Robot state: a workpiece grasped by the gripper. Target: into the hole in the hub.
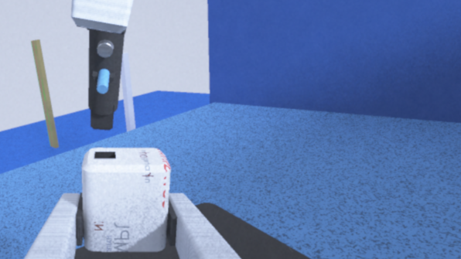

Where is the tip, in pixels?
x=102, y=124
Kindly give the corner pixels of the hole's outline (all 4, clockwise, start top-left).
x=94, y=151, x=115, y=151, x=116, y=158, x=93, y=158
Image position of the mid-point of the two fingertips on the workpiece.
x=103, y=31
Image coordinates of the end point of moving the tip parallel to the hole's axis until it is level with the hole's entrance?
x=102, y=157
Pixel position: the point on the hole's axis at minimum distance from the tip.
x=104, y=122
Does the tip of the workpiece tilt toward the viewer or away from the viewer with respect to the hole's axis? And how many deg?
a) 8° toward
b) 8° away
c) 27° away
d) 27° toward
c
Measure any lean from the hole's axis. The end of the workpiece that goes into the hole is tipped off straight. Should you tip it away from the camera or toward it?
toward
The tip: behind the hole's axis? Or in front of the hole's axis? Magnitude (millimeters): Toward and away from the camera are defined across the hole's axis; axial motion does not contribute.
in front, 2.5 mm
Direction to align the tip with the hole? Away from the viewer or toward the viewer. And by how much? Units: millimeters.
away, 2.5 mm
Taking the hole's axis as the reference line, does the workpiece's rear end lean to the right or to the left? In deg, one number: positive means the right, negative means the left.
+3
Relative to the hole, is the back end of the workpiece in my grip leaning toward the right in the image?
Yes
